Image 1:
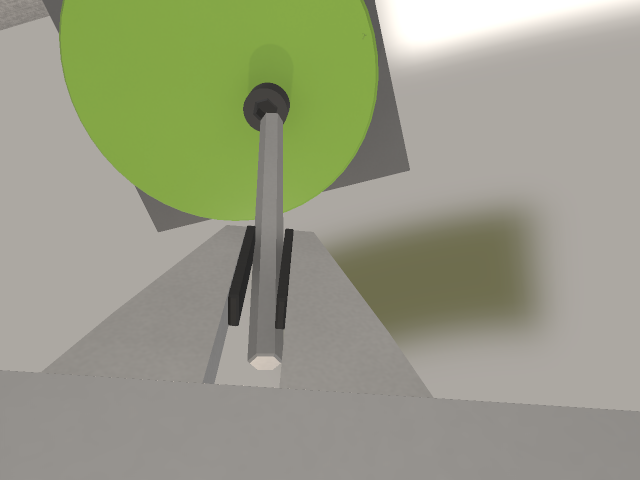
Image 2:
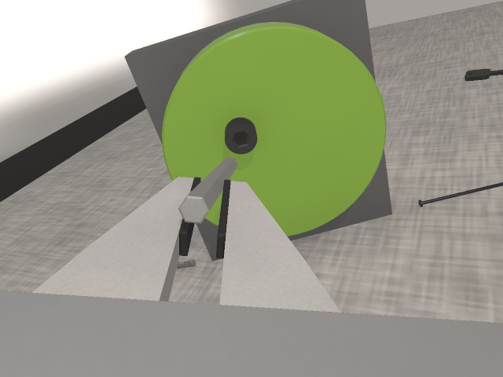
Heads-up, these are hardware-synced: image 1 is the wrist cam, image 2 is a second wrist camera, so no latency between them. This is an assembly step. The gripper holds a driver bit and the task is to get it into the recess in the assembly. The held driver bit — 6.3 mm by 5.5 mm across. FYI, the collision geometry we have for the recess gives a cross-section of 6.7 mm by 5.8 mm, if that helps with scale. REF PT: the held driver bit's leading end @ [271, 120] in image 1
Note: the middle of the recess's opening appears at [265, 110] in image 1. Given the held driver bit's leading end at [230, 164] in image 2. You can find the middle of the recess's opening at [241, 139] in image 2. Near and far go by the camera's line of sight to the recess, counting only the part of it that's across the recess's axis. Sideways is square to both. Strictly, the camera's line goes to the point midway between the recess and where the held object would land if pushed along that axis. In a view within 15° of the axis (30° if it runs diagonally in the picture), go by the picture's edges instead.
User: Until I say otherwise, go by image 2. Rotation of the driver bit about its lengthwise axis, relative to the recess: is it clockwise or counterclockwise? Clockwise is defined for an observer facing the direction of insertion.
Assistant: Clockwise

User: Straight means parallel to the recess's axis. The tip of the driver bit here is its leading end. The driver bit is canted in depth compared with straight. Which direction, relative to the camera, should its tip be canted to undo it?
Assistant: Toward the camera

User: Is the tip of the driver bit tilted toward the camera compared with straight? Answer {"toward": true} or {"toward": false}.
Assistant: {"toward": false}

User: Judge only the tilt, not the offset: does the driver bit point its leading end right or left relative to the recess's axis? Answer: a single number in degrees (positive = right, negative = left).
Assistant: 5

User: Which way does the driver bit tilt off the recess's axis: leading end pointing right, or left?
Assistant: Right

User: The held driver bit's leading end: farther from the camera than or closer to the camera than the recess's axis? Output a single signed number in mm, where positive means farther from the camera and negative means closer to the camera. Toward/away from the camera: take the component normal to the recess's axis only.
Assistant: 2.4

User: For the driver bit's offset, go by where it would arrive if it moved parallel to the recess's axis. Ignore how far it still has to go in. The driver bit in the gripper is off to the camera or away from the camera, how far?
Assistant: Away from the camera, 2.4 mm.

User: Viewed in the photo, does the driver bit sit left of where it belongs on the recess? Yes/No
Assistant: Yes

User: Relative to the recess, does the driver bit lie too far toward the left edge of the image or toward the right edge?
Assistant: It lies too far toward the left edge.
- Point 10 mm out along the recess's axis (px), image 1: [260, 119]
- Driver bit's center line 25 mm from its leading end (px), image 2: [222, 173]
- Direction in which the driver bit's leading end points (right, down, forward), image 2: [0.04, -0.18, 0.98]
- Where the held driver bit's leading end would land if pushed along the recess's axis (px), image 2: [230, 144]
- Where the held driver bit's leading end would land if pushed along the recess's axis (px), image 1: [280, 103]

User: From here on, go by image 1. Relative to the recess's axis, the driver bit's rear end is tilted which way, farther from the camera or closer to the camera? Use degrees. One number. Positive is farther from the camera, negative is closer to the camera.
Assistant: 13
